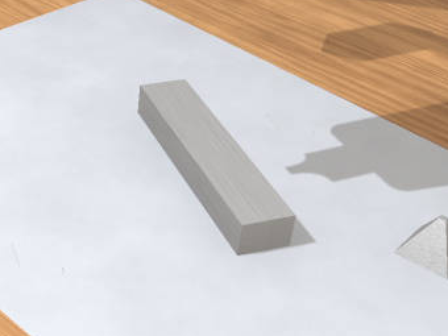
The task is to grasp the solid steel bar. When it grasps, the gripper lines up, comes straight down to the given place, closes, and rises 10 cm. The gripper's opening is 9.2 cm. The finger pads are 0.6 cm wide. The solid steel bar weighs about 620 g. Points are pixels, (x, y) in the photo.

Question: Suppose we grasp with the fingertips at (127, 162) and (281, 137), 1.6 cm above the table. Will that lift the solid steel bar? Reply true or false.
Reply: true
